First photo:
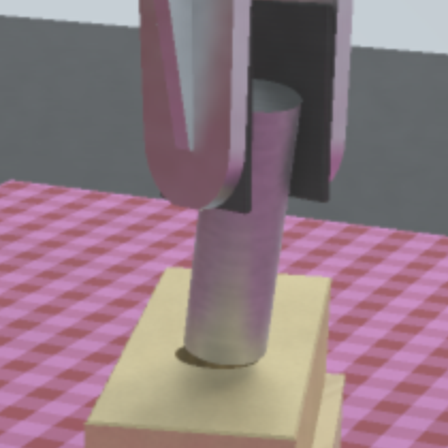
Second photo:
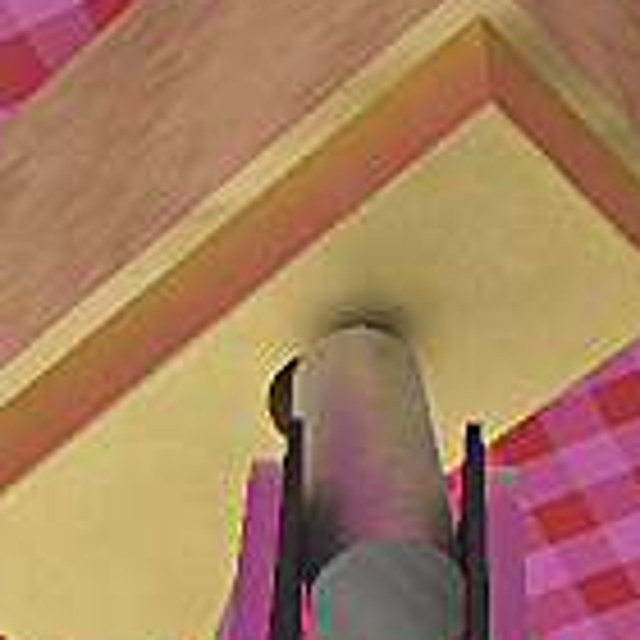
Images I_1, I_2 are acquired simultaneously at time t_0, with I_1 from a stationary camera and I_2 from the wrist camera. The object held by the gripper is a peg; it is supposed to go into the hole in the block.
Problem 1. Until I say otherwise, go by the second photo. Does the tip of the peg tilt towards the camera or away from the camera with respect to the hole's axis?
away
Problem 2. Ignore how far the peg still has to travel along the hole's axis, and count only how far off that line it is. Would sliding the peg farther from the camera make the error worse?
No
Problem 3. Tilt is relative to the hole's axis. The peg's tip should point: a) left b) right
b
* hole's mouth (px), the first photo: (217, 355)
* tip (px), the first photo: (225, 344)
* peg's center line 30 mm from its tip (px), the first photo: (249, 153)
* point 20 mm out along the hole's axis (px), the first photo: (222, 223)
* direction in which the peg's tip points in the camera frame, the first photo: [-0.07, 0.86, 0.50]
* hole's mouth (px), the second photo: (334, 403)
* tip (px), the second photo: (357, 387)
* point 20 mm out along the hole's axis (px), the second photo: (331, 539)
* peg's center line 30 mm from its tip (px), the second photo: (380, 551)
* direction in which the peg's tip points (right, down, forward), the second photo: [-0.12, -0.43, 0.90]
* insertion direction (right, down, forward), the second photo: [-0.05, -0.59, 0.81]
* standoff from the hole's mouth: 3.2 mm
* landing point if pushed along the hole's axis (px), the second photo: (357, 367)
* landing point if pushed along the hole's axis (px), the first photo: (224, 365)
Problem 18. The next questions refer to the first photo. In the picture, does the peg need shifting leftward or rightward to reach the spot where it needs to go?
It needs shifting leftward.
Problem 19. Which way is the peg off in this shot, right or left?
It's off to the right.
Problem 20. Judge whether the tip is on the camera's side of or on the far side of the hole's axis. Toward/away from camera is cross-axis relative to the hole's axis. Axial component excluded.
camera's side
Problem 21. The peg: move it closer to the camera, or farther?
Farther
